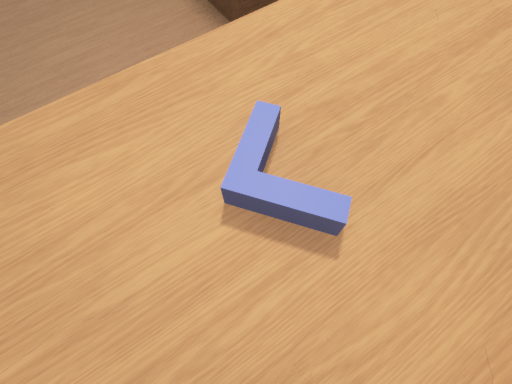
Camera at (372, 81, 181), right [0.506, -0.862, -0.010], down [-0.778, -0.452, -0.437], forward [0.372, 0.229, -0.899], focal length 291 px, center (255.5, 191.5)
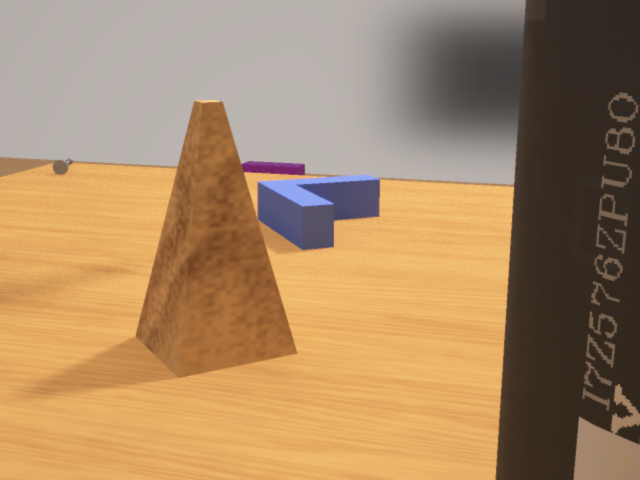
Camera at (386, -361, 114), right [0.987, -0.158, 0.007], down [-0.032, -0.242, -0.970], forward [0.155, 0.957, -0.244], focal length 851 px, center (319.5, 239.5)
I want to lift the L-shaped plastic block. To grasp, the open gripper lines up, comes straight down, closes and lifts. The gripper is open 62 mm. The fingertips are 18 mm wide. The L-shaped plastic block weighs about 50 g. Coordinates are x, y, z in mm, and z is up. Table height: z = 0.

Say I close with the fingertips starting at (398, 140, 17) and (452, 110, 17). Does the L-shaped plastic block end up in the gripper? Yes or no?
No
